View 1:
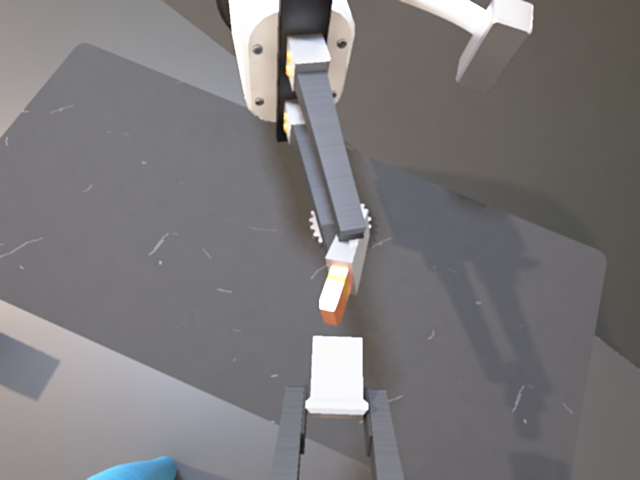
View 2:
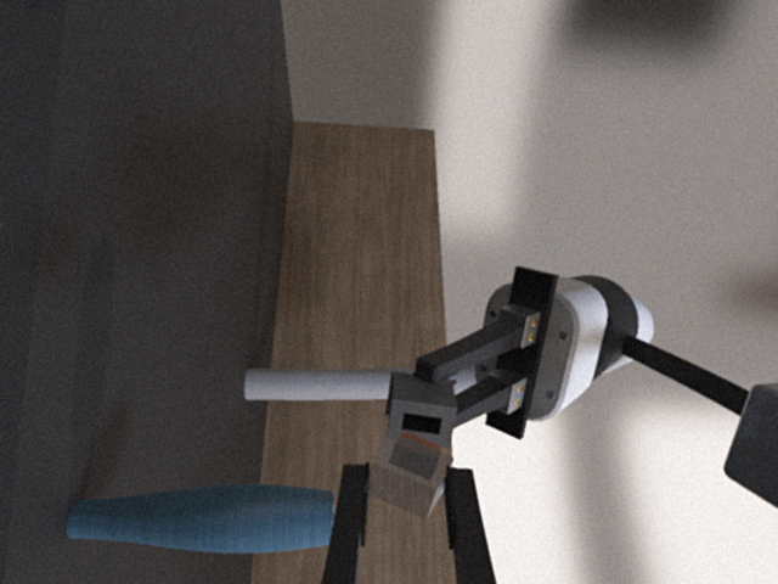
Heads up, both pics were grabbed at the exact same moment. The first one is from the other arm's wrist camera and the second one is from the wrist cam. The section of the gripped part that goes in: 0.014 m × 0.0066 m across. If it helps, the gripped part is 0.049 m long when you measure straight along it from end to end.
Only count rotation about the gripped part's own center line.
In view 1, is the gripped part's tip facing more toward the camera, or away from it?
toward
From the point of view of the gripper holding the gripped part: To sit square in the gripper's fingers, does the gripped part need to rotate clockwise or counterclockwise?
counterclockwise
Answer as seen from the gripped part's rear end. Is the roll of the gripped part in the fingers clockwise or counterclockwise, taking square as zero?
clockwise
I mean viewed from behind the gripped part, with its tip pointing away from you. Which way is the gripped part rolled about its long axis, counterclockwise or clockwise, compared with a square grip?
clockwise
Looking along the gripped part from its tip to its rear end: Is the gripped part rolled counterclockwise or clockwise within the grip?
counterclockwise
